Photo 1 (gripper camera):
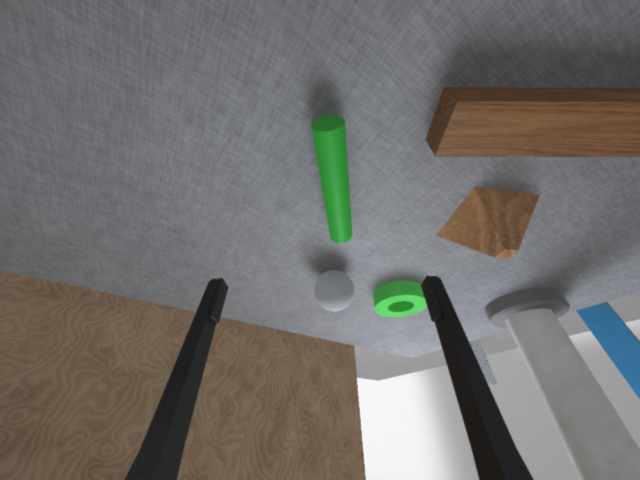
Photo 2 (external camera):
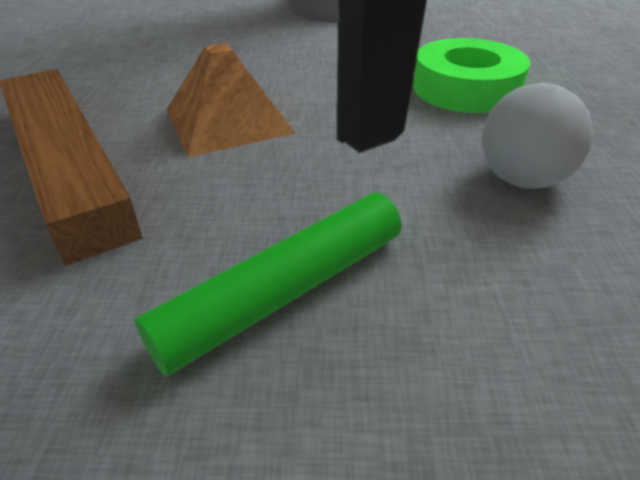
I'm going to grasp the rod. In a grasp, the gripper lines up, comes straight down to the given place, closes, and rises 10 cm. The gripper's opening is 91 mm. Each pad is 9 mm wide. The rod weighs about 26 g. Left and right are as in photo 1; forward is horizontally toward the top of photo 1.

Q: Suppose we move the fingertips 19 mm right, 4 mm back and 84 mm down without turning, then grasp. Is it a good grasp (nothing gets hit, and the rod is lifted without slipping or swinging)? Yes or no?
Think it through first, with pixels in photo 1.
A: Open fingertips: (285, 180) and (415, 178)
Their height above the table: 8 mm
Way in: clear.
The fingers overlap it by 12 mm from their tips.
Width at the pads: 19 mm
Once gripped, the pads press on it head-on.
Weight: about 26 g
Center of mass: (335, 190), 8 mm horizontally from the middle of where it's gripped
The pads can hold that.
Answer: Yes

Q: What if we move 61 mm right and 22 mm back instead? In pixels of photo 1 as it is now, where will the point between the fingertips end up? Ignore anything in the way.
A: (438, 302)

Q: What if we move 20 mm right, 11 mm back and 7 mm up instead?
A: (365, 306)
